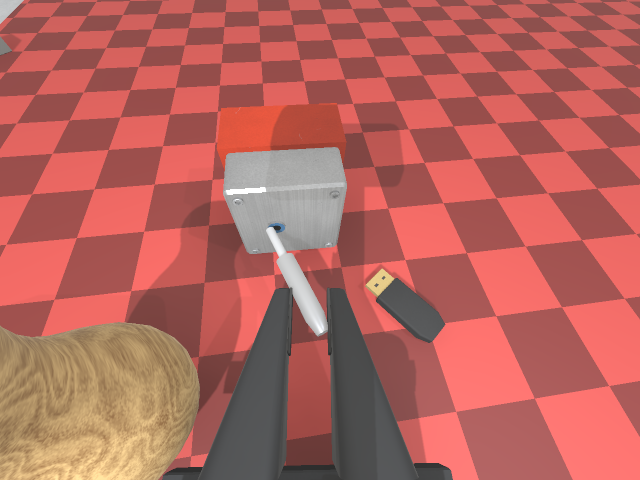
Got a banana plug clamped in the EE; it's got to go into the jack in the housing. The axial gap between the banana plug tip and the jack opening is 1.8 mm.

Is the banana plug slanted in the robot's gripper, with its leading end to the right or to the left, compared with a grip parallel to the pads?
Left
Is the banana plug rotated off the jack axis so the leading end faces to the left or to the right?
Left
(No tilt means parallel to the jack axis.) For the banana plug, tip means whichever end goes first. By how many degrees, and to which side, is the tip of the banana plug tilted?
21.2° to the left
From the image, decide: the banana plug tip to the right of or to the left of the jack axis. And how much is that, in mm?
Left, 3 mm
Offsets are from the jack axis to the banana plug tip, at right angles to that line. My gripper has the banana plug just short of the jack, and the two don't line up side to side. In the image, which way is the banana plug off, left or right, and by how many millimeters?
Left, 3 mm
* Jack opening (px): x=276, y=228
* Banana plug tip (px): x=269, y=228
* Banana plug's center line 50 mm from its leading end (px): x=317, y=322
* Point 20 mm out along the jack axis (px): x=278, y=264
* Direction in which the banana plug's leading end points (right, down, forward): [-0.46, -0.77, 0.43]
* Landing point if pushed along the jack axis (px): x=269, y=225
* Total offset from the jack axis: 4 mm
